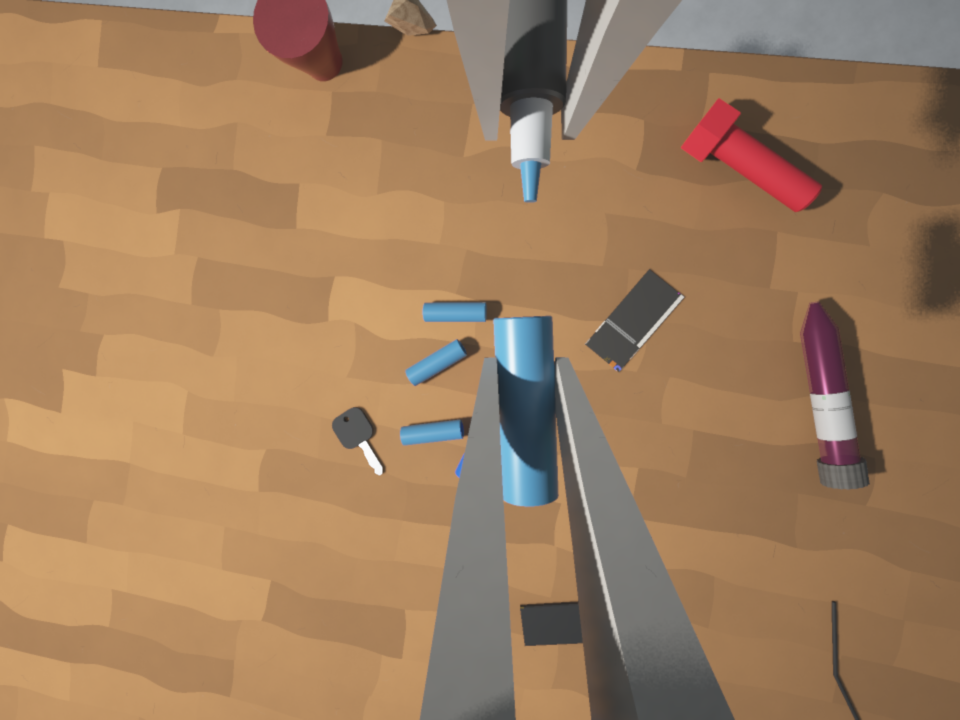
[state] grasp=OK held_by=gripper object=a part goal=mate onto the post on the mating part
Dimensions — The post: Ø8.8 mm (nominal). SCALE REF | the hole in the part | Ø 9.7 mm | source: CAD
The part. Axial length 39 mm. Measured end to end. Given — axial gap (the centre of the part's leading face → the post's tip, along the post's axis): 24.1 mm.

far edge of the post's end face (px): [530, 202]
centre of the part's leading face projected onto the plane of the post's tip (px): [523, 200]
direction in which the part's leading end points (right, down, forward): [-0.05, -0.99, -0.09]
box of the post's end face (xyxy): [524, 199, 536, 202]
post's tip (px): [530, 201]
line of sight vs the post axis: 77.4°
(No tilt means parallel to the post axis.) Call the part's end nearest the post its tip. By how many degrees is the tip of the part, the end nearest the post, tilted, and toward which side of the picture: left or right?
2.6° to the left
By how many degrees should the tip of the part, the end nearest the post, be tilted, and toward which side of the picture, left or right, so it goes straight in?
2.6° to the right
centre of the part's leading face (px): [522, 316]
